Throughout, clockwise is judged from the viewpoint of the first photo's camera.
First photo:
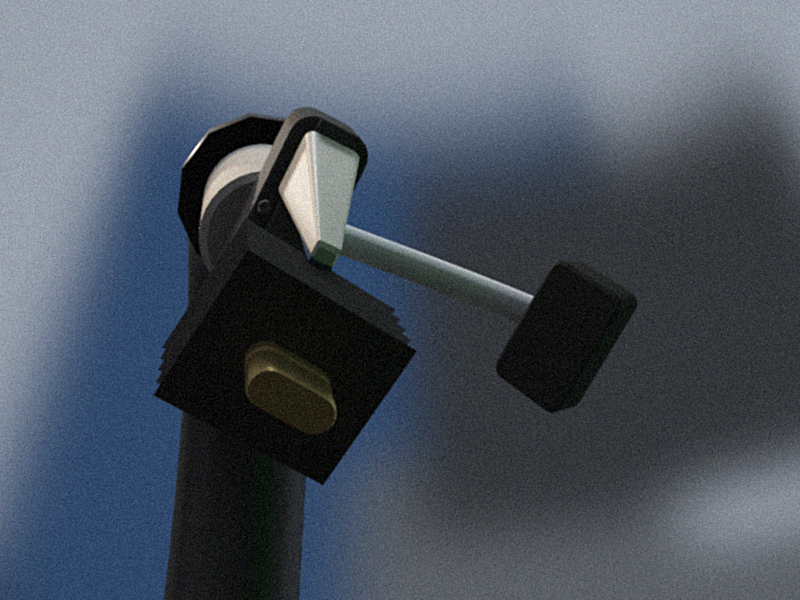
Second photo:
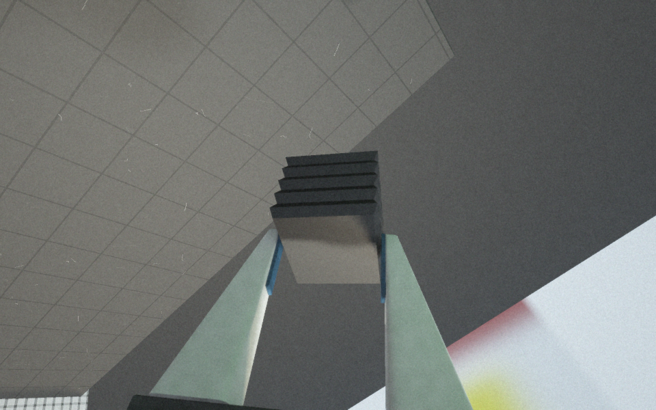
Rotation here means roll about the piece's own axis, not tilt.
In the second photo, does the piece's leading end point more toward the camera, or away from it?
Away
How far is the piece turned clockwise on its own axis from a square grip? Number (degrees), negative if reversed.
7
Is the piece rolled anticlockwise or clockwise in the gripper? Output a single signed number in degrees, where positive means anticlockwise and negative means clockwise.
-7
